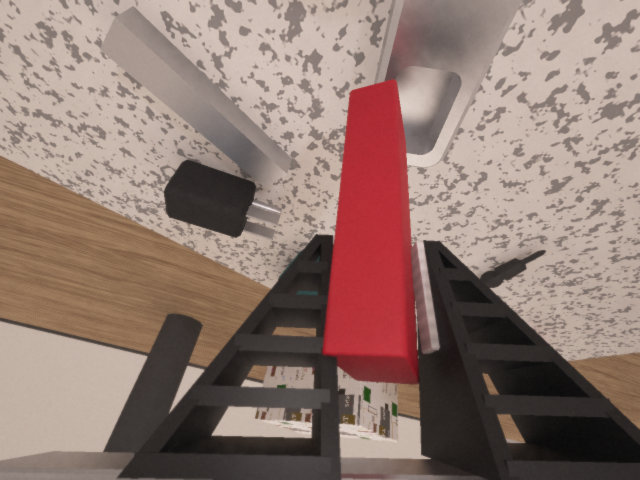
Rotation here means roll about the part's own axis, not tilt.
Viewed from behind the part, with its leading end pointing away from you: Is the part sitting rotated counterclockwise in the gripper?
Yes
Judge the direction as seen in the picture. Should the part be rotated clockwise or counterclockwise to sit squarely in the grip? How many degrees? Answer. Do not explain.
24° clockwise
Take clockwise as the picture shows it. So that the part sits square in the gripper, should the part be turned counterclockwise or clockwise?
Clockwise
